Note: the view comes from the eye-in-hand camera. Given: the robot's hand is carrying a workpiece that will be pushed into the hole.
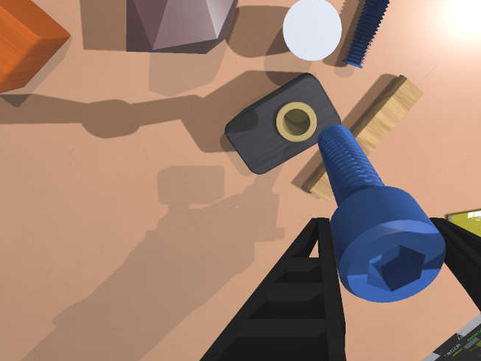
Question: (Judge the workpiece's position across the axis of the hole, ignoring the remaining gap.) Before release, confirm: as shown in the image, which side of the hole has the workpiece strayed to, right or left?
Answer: Right
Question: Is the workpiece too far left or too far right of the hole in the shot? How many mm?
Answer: Right, 17.2 mm
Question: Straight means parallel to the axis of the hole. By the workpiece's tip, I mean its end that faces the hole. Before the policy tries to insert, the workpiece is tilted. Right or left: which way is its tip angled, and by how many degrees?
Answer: Left, 4 degrees
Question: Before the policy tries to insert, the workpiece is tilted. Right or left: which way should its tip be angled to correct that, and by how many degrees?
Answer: Right, 4 degrees
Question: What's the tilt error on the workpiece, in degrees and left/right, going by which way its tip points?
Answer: 4° left
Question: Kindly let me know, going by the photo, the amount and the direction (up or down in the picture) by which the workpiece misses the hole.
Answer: Up, 1.7 mm
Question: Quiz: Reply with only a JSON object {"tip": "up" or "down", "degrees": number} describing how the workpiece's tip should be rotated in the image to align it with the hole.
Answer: {"tip": "down", "degrees": 9}
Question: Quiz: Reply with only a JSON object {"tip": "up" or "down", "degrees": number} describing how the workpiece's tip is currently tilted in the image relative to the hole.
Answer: {"tip": "up", "degrees": 9}
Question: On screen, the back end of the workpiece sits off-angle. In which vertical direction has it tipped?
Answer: Down
